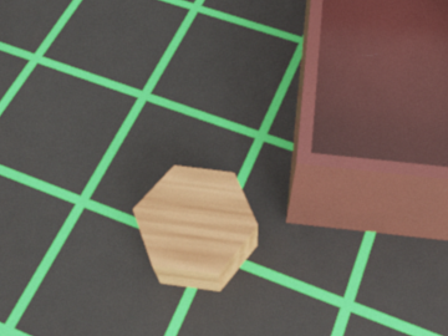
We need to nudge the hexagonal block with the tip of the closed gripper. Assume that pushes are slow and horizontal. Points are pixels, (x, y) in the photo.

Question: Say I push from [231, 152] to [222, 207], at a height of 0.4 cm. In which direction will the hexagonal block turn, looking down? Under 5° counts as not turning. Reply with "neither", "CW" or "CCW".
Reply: CW
